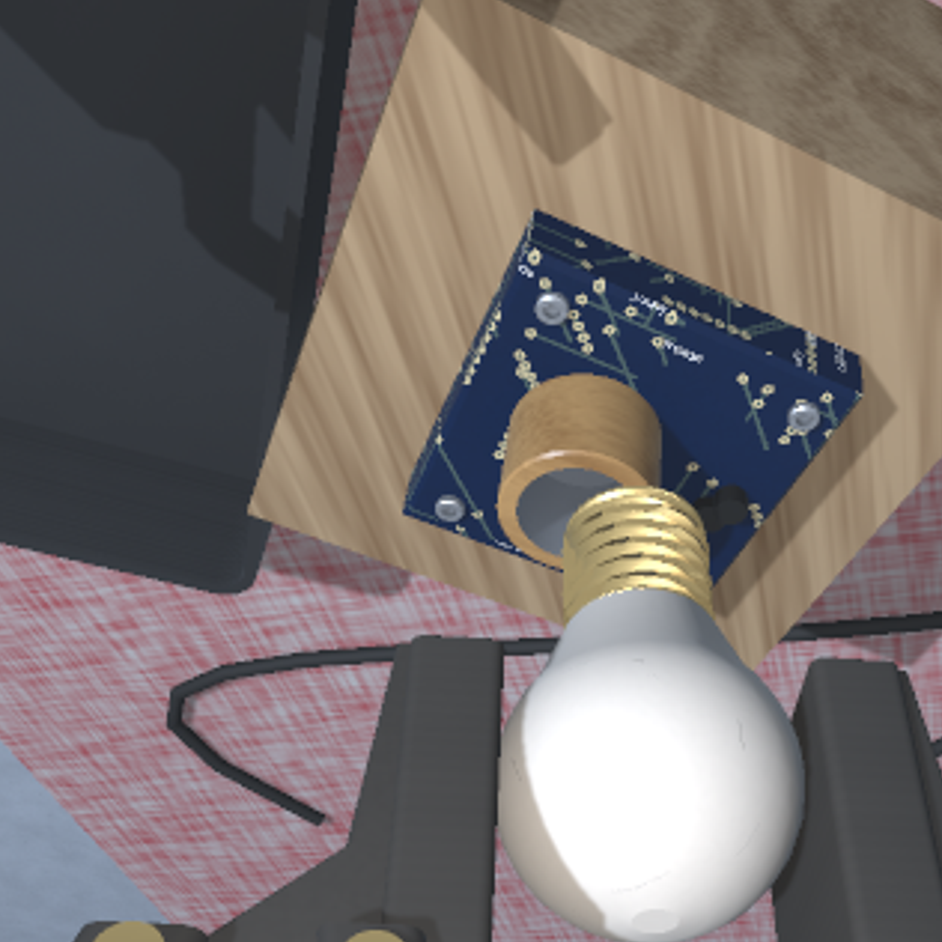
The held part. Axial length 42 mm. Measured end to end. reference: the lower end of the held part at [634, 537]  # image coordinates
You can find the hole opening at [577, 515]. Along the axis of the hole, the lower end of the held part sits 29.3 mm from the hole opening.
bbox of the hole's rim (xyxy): [516, 468, 638, 559]
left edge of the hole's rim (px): [516, 510]
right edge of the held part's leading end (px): [703, 539]
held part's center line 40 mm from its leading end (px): [653, 895]
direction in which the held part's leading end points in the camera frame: [-0.02, -0.77, 0.64]
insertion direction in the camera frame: [0.06, -0.78, 0.63]
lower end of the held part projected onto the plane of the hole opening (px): [645, 351]
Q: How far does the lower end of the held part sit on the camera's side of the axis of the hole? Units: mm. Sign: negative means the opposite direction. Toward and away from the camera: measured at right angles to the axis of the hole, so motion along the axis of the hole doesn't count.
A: 25.0
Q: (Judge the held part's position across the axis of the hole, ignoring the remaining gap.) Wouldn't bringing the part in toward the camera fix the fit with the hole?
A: No
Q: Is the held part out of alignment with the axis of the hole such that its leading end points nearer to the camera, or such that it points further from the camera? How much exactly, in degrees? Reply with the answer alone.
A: further, 1 deg
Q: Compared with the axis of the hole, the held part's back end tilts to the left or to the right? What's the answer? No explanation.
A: right
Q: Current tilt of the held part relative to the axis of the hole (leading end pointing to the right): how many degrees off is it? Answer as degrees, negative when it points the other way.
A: -4
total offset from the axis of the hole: 25.8 mm
